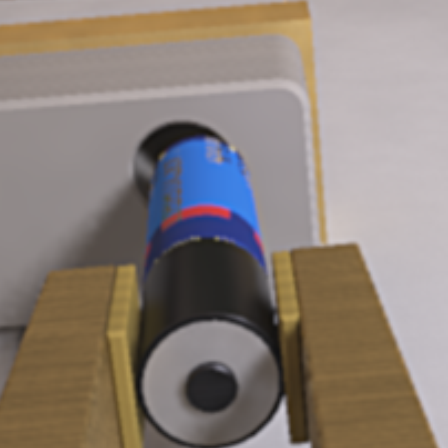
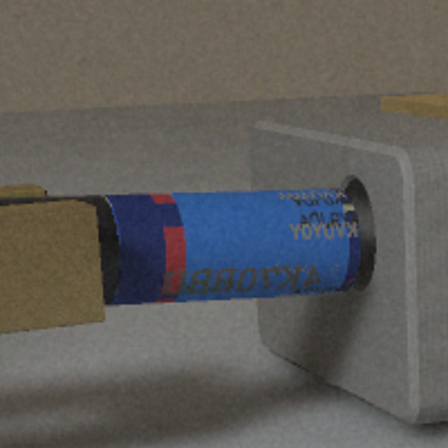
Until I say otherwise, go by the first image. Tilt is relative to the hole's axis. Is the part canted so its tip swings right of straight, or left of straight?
Left
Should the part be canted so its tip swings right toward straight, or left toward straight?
Right
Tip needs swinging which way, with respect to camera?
Toward the camera.
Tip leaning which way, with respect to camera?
Away from the camera.
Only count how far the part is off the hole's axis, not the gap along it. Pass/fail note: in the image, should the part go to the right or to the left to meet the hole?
To the left
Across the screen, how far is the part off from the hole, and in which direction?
4 mm to the right
